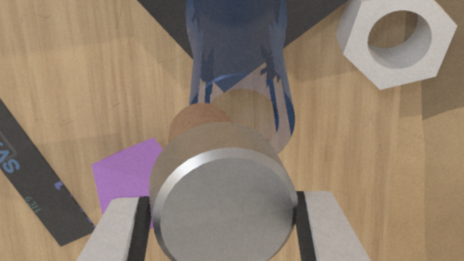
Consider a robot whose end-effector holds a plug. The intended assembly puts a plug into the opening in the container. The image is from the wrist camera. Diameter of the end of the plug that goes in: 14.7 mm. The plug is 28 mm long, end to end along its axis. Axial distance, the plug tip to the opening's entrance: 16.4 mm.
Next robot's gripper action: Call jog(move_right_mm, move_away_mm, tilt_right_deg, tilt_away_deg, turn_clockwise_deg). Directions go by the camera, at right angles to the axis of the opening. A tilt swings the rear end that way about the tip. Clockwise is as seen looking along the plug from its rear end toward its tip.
jog(7.7, 7.4, -9, 6, 0)
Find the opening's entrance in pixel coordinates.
(241, 122)
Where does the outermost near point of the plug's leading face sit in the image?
(199, 103)
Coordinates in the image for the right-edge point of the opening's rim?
(279, 122)
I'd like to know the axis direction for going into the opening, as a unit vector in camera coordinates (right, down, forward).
[0.01, -0.39, 0.92]
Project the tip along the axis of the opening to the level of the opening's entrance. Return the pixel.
(203, 89)
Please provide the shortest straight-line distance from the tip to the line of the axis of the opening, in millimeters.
11 mm
